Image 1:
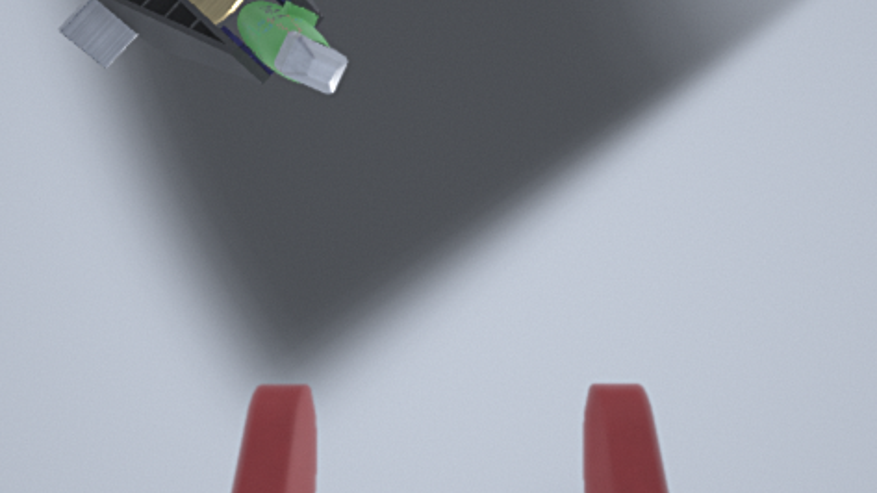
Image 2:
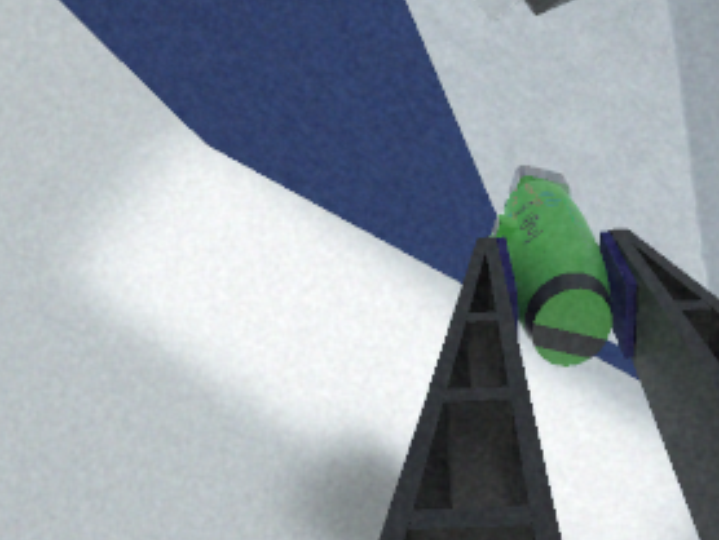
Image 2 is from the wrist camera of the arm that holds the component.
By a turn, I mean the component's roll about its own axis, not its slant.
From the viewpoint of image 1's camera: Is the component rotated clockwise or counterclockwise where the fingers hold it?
counterclockwise
